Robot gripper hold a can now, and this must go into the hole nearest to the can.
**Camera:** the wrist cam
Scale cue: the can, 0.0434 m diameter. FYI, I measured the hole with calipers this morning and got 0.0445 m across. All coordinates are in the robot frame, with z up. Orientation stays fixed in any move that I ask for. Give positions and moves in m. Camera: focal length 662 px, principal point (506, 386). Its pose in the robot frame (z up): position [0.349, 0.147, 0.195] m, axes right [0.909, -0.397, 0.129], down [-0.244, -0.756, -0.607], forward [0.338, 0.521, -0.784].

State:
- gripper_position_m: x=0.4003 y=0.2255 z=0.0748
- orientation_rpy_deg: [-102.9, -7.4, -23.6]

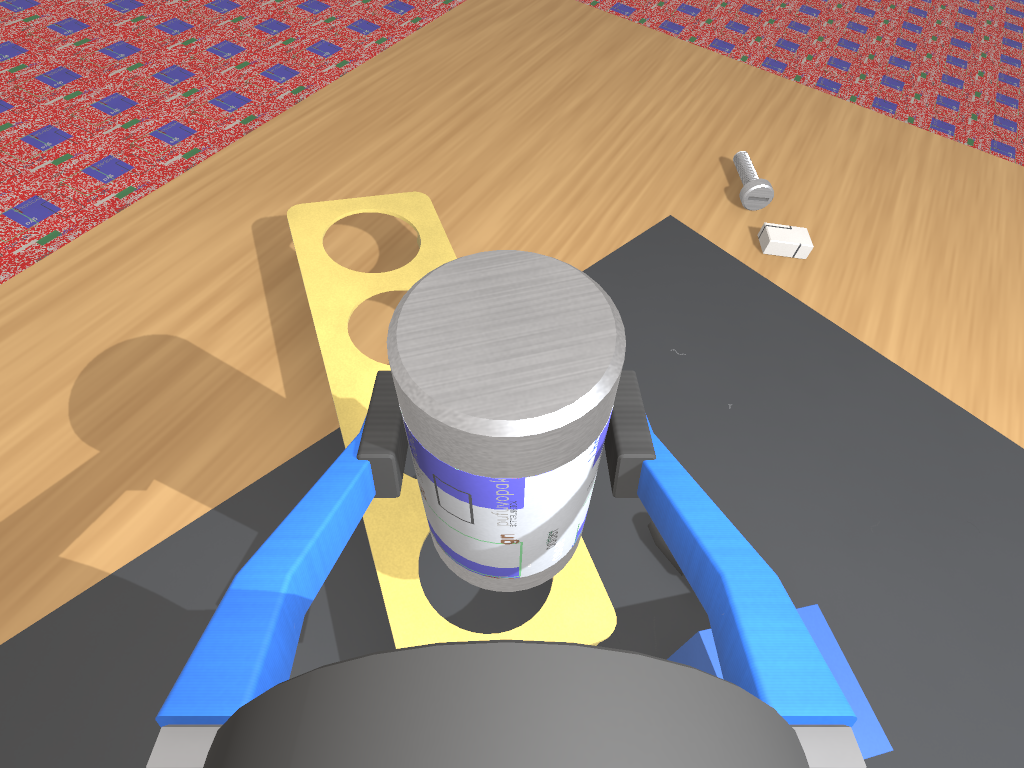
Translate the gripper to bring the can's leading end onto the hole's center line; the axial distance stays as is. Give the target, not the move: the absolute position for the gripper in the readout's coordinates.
x=0.3989 y=0.2269 z=0.0748
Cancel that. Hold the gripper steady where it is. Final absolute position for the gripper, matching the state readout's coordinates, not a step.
x=0.4003 y=0.2255 z=0.0748
